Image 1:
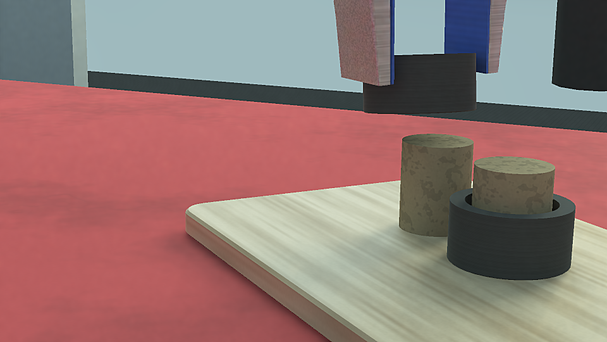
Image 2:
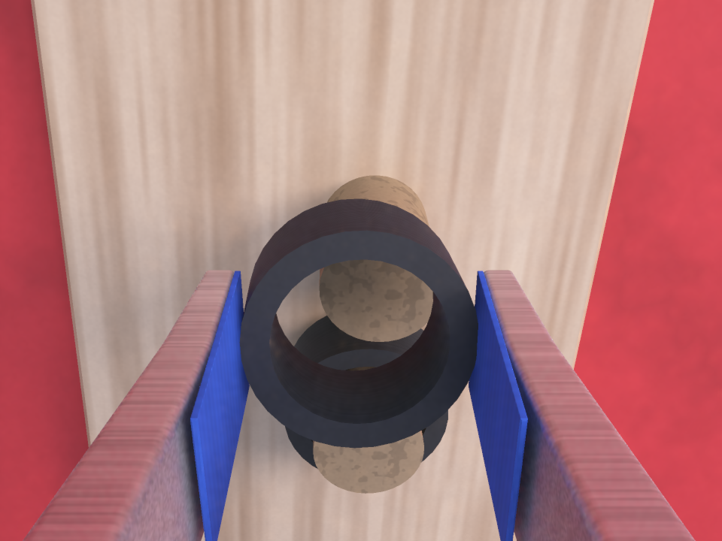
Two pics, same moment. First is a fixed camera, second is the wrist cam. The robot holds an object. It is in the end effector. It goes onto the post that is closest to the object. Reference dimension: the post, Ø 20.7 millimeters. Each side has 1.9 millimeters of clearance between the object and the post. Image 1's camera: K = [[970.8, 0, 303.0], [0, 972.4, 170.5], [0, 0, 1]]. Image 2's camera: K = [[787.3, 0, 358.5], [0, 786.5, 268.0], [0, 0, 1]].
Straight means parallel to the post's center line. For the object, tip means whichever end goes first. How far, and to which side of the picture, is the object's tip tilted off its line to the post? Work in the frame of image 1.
3.4° to the right

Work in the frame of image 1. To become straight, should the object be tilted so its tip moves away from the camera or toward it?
It should be tilted so its tip moves away from the camera.

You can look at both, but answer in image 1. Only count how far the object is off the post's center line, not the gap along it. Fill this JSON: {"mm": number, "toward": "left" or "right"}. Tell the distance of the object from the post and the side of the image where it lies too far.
{"mm": 5.6, "toward": "left"}
